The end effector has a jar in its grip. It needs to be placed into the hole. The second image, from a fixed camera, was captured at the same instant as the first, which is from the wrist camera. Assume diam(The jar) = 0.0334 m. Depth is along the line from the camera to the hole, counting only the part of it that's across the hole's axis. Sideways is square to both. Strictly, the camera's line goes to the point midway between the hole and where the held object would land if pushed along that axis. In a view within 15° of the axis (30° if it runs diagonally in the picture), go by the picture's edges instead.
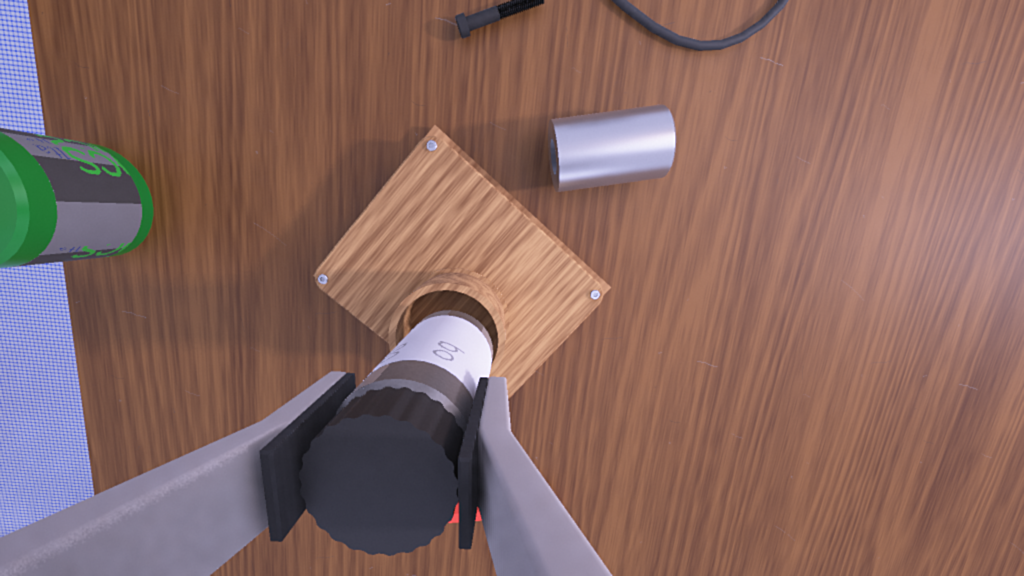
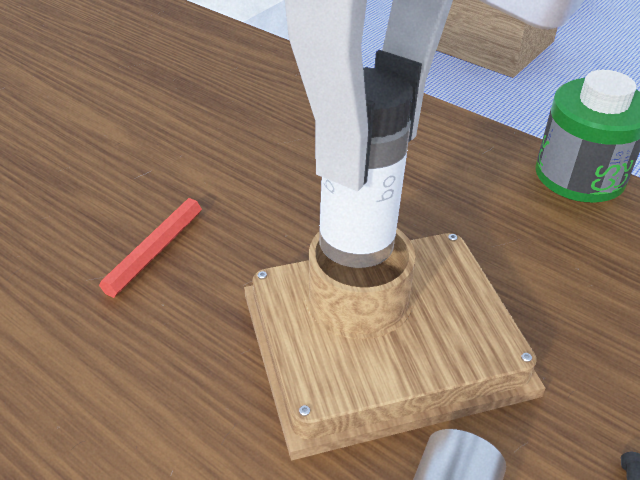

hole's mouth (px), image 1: (447, 340)
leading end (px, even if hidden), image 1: (451, 349)
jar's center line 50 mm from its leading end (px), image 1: (418, 412)
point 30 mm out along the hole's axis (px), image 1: (434, 369)
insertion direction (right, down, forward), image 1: [-0.02, -0.20, 0.98]
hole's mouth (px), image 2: (361, 252)
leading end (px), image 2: (356, 245)
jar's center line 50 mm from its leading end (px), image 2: (364, 152)
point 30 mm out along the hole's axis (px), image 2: (365, 202)
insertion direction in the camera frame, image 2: [0.00, 0.73, 0.69]
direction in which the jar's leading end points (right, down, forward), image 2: [-0.03, 0.75, 0.66]
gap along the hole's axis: 6 mm
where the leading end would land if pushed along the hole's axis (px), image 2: (355, 254)
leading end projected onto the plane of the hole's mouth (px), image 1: (453, 344)
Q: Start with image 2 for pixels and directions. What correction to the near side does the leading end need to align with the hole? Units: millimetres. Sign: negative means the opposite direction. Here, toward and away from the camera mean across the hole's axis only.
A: -2
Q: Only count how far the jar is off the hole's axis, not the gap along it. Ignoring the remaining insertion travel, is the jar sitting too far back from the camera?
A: No.
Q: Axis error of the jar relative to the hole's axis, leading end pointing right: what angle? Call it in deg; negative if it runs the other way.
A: -1
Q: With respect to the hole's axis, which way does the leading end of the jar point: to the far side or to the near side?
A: near side
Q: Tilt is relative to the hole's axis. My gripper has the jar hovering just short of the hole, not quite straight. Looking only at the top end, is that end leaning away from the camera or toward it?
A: Away from the camera.
